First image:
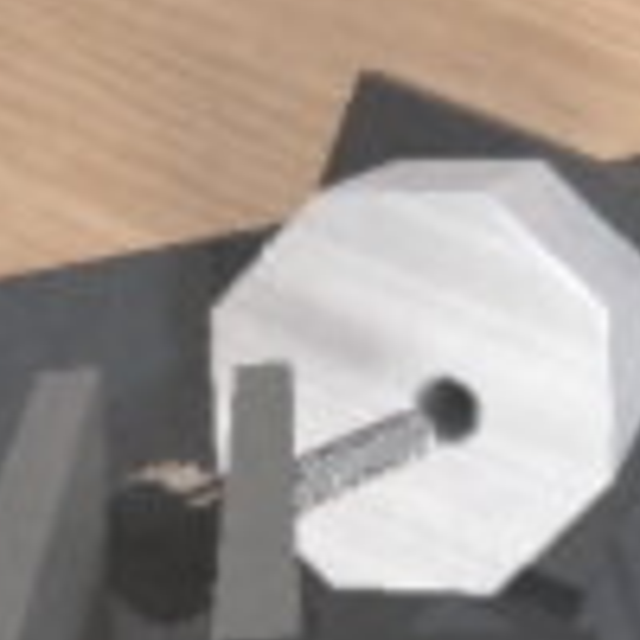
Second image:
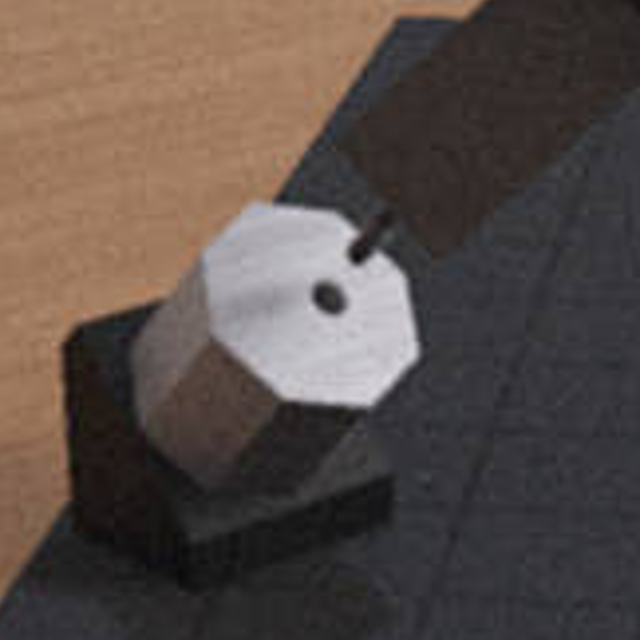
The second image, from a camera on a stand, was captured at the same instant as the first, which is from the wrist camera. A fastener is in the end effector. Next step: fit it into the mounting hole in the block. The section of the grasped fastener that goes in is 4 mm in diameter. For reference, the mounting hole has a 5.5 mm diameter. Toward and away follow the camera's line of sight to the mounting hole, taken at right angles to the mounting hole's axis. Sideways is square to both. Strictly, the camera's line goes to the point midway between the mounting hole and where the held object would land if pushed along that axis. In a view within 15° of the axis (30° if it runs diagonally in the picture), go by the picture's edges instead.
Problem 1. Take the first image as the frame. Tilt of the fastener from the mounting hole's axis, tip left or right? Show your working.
Tip at (413, 433)
30 mm back along its center line: (174, 541)
If it were straight, that would be at (302, 545)
The difference has a component of 134.7 px left
At about 15.45 px/mm, that's 134.7 / 15.45 = 8.7 mm
Its tail end leans asin(8.7 / 30) = 17° that way, so its tip points right
=> Right
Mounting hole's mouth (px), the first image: (443, 413)
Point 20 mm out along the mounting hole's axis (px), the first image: (384, 474)
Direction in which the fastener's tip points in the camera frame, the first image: [0.51, -0.15, 0.85]
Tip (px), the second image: (357, 255)
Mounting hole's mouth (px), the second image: (330, 297)
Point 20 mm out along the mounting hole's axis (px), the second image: (388, 225)
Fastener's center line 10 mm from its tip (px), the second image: (375, 231)
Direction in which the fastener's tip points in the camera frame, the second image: [-0.25, 0.38, 0.89]
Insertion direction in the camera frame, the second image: [-0.41, 0.56, 0.72]
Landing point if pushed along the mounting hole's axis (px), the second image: (326, 294)
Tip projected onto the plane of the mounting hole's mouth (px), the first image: (443, 403)
